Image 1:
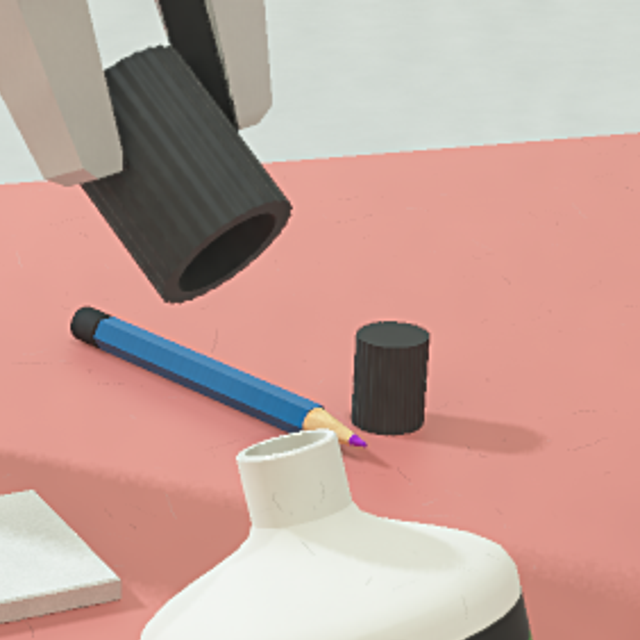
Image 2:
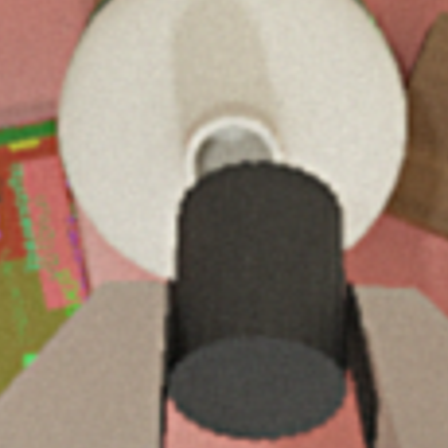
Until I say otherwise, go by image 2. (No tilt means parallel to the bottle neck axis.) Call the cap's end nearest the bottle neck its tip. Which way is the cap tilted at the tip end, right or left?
Right
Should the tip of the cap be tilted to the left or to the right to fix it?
The tip should be tilted to the left.
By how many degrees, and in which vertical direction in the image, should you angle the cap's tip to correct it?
33° down
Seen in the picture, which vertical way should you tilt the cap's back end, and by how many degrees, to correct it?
Up, 33°
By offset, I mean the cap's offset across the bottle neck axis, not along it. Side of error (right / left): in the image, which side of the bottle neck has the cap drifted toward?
Right
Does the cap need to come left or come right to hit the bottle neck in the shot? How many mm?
Left, 3.0 mm
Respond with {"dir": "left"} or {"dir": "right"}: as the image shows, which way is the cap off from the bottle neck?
{"dir": "right"}
